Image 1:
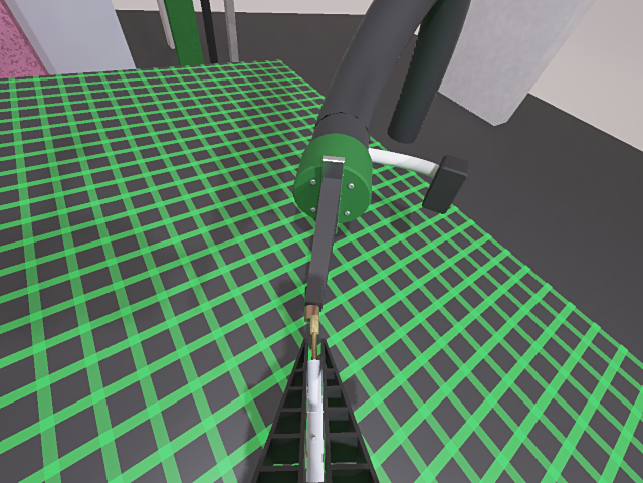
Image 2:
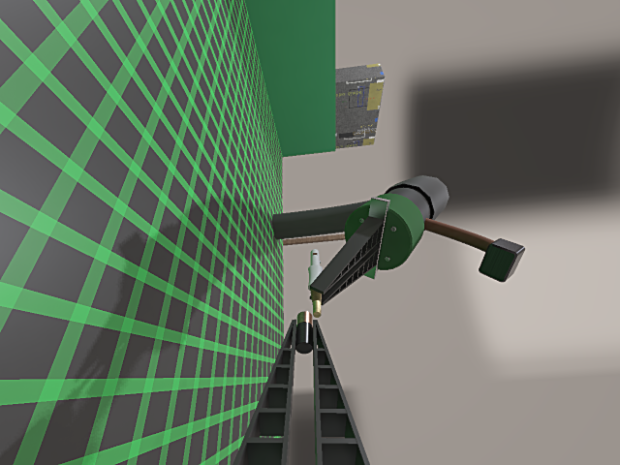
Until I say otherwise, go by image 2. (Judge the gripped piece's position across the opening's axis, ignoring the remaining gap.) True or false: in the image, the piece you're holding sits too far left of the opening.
False

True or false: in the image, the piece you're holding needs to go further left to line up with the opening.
True

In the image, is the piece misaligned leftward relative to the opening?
No

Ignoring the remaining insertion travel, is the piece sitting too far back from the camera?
No.

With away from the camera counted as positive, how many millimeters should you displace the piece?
1.6 mm

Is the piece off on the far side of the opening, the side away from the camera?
No
